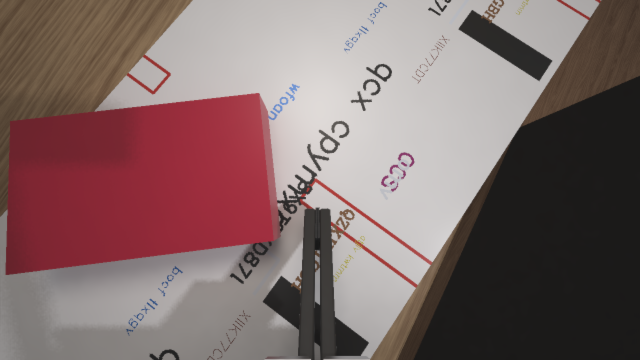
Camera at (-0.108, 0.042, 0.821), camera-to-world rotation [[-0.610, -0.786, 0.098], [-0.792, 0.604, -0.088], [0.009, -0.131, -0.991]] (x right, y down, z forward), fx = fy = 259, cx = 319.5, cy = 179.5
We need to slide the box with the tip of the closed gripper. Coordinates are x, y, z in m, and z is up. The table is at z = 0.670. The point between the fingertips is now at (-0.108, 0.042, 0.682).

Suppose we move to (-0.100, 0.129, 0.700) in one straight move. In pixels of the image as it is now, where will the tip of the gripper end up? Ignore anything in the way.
(149, 323)

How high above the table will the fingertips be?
0.030 m

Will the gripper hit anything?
Yes.

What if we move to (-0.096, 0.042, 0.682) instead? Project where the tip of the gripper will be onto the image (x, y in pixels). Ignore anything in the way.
(304, 197)

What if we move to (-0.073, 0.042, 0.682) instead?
(279, 164)

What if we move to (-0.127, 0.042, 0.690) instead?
(340, 244)
